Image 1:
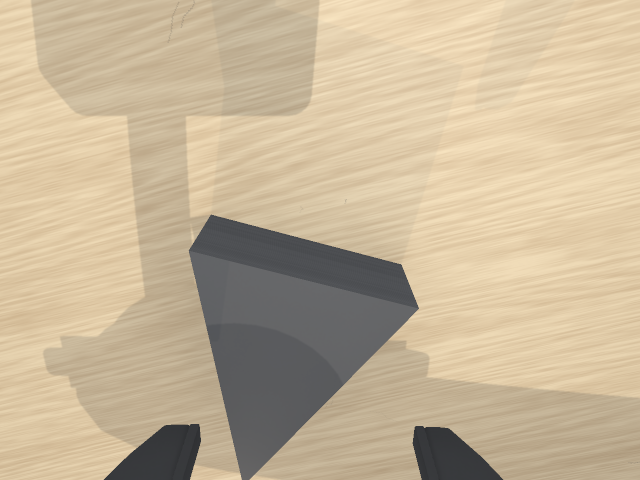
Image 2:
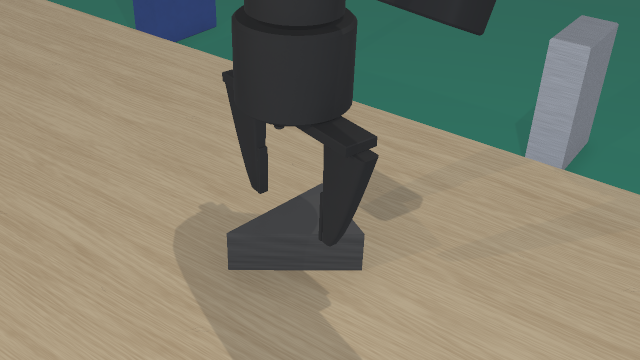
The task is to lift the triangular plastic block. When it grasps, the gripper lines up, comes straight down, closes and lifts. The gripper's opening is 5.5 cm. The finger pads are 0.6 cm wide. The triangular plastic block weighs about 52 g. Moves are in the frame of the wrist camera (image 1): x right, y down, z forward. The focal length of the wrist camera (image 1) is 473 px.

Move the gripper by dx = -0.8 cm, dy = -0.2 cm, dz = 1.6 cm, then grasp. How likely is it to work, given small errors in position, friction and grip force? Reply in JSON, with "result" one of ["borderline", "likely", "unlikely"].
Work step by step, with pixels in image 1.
Open fingertips: (187, 402) and (375, 404)
Their height above the table: 2.2 cm
Way in: clear.
The fingers overlap it by 0.5 cm from their tips.
Width at the pads: 2.5 cm
Once gripped, the pads press on it about 20° from head-on.
Weight: about 52 g
Center of mass: (285, 330), 2.0 cm horizontally from the middle of where it's gripped
The pads can hold that.
Answer: {"result": "likely"}
